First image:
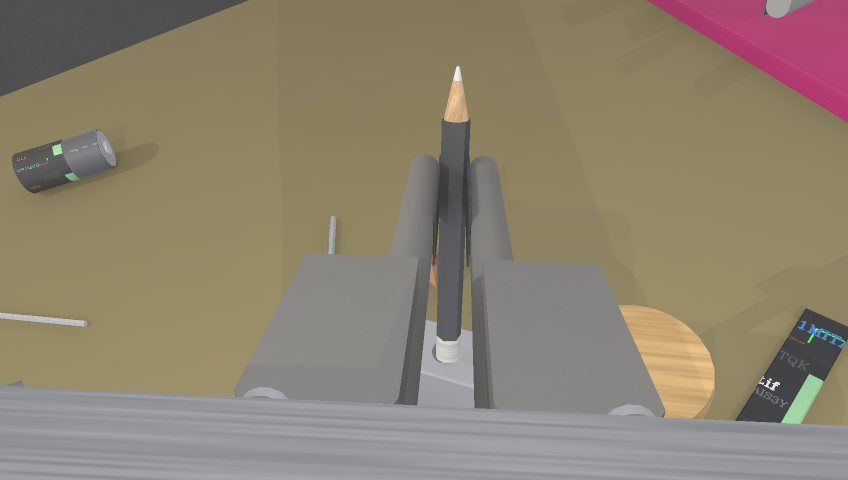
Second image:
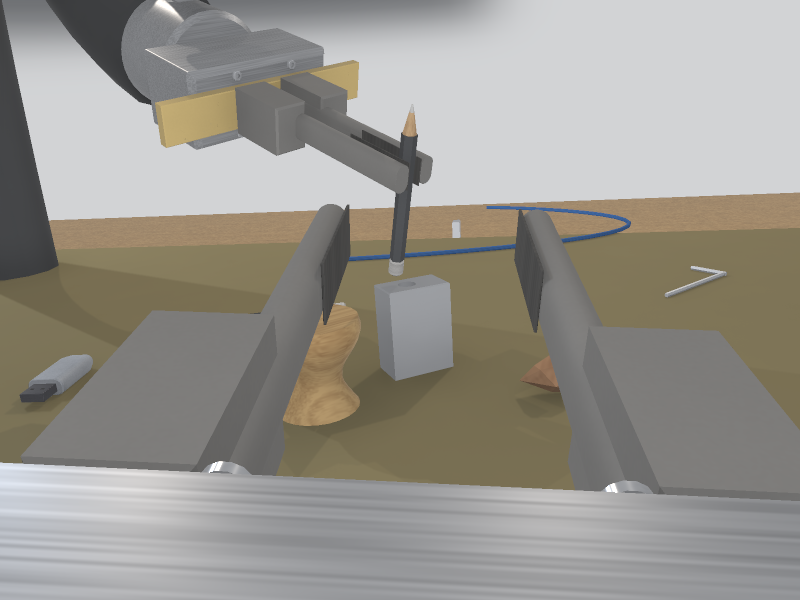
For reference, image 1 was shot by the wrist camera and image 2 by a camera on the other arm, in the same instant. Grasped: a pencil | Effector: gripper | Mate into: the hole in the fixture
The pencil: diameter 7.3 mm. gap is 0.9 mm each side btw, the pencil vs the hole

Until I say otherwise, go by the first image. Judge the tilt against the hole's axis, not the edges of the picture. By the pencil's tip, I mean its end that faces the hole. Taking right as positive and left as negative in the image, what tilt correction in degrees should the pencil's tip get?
12°

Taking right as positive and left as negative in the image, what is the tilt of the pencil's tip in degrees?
-12°

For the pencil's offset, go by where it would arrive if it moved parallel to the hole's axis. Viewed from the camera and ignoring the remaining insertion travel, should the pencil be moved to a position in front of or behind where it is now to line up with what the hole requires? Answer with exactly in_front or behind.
behind

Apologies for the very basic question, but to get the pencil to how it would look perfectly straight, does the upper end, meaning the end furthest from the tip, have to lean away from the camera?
No

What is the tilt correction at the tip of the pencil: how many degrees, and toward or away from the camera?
18° away from the camera
